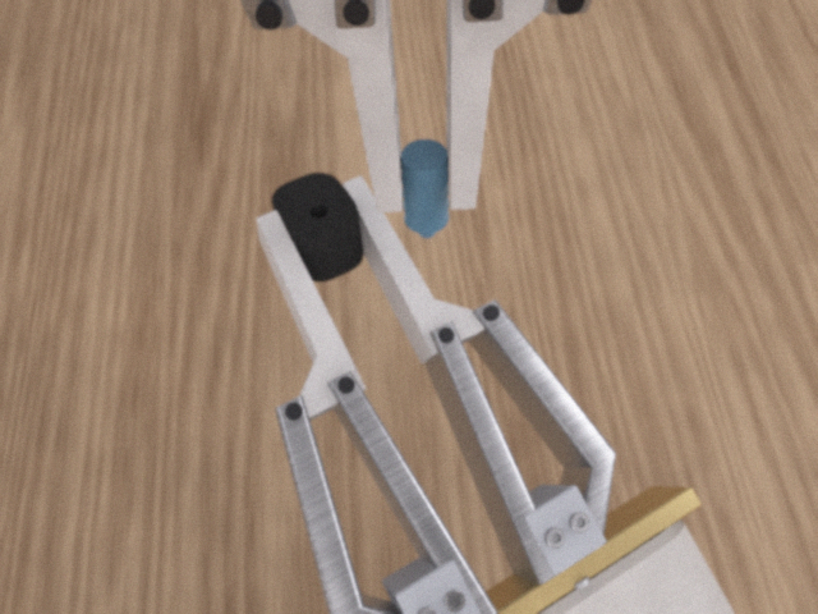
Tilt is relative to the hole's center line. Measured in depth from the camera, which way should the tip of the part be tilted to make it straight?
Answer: Toward the camera

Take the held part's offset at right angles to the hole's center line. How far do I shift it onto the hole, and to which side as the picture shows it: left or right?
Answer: 28.8 mm to the left

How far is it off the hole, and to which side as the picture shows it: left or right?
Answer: 28.8 mm to the right

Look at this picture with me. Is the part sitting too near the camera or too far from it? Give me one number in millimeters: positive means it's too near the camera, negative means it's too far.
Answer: +14.1 mm

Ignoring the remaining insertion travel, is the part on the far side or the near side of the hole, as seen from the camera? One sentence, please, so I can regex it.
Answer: It is on the near side.
